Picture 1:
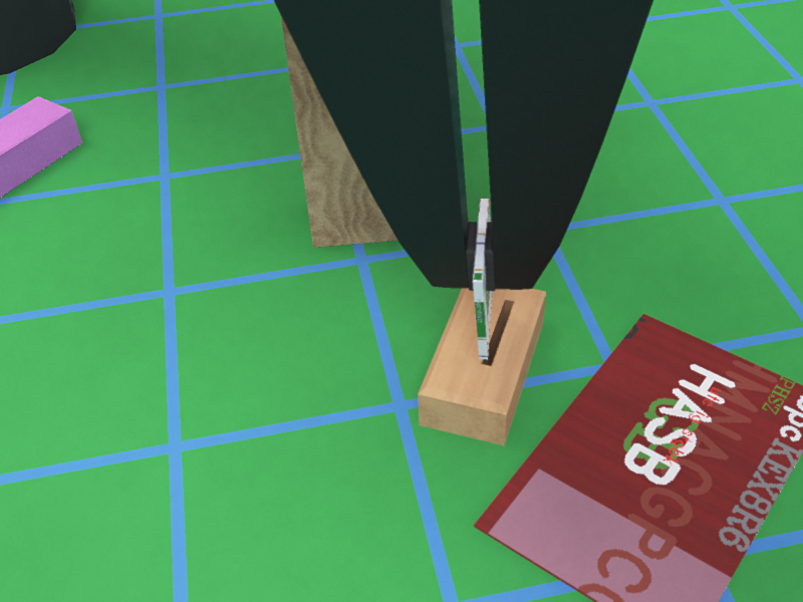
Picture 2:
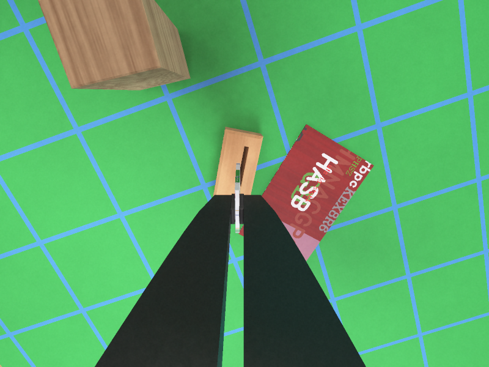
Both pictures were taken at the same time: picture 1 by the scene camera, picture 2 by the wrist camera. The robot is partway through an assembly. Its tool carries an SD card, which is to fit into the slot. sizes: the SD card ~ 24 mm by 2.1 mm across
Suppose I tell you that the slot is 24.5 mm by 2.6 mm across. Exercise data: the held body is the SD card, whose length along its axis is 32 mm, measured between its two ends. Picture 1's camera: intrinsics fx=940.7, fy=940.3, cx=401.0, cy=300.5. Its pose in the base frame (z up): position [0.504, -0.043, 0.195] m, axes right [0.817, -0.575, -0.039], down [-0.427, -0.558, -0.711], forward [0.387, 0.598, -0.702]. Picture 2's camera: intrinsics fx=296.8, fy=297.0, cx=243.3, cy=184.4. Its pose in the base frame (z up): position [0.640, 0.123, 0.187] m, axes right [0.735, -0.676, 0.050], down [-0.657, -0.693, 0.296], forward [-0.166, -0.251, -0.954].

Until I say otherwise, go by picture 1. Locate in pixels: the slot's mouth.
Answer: [498, 330]
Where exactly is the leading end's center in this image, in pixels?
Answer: [486, 319]
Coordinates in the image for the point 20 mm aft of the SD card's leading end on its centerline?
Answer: [483, 270]
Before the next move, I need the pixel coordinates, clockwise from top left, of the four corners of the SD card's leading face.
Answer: [485, 280], [493, 281], [487, 359], [479, 359]
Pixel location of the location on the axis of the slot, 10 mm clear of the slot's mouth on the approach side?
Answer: [499, 304]
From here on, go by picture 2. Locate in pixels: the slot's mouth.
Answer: [242, 166]
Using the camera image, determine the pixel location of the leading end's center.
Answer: [238, 182]
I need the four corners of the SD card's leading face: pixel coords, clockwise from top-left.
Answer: [236, 162], [240, 162], [240, 200], [236, 200]
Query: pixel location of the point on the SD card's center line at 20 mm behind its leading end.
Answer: [237, 199]
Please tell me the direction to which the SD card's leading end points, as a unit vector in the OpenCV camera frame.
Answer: [0.00, -0.46, 0.89]
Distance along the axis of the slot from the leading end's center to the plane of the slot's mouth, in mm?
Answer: 10.7 mm
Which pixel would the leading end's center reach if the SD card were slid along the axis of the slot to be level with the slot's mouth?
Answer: [237, 177]
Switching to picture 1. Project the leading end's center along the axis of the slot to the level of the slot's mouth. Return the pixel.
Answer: [485, 348]
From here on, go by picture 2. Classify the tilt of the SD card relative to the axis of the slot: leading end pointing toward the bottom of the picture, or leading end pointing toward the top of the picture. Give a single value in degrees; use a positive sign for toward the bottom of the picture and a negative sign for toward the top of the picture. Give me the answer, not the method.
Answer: -10
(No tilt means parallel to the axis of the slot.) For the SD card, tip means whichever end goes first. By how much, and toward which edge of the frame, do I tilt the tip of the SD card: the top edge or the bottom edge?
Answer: 10° toward the bottom edge
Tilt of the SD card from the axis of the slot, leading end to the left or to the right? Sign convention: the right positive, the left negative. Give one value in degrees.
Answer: 3
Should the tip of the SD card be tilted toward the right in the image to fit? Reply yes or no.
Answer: no
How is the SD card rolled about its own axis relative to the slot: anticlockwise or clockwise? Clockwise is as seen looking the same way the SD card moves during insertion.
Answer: anticlockwise
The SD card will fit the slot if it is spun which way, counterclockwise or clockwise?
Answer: clockwise
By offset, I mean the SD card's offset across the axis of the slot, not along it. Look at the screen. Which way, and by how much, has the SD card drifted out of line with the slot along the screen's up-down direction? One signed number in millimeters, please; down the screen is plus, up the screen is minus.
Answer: +6.4 mm
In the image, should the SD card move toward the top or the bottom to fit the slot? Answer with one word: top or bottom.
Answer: top
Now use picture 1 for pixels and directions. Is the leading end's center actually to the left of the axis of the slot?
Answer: yes
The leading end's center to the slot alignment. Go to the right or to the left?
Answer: right
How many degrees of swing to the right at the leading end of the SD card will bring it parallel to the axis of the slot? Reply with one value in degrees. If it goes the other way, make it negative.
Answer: -3
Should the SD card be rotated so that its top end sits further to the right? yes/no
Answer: yes
